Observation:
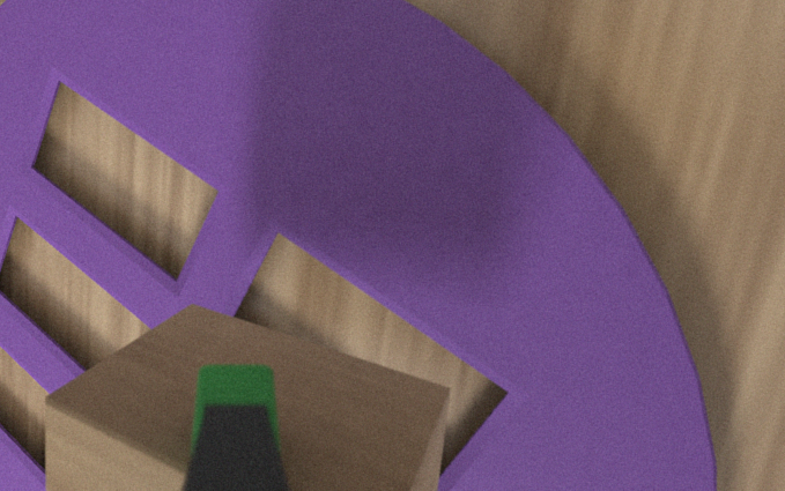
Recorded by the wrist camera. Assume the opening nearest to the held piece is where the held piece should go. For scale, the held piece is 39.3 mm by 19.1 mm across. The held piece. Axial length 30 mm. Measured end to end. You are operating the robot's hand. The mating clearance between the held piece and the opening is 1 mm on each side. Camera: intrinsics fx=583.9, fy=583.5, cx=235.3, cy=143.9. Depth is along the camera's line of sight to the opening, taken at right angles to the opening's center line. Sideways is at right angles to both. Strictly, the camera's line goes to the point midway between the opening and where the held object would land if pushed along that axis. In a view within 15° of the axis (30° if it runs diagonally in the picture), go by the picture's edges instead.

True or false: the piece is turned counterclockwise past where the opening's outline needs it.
True
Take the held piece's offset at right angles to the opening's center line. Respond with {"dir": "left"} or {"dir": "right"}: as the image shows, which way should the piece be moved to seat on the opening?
{"dir": "right"}
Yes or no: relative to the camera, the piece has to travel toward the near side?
Yes
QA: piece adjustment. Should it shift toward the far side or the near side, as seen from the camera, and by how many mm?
Near side, 2 mm
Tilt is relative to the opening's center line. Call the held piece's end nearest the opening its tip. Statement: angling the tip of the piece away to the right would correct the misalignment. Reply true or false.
false
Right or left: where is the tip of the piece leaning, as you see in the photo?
right
